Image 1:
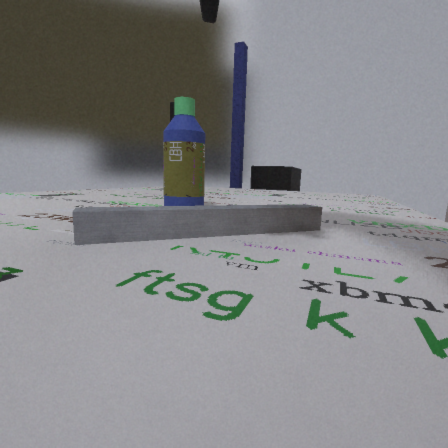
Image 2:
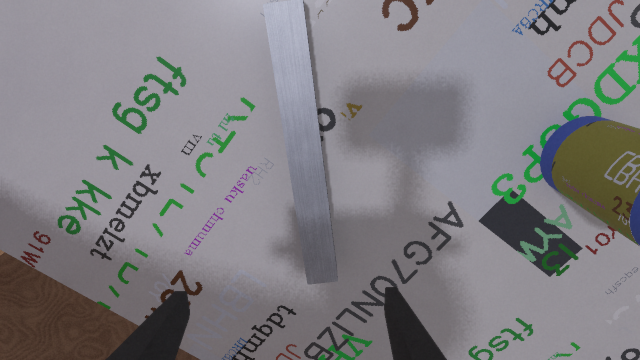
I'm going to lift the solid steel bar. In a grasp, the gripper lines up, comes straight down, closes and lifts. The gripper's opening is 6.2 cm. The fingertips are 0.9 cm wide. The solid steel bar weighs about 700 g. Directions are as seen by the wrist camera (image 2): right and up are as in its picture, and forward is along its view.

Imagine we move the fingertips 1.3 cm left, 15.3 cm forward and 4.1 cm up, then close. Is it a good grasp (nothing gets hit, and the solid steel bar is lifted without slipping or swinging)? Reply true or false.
true
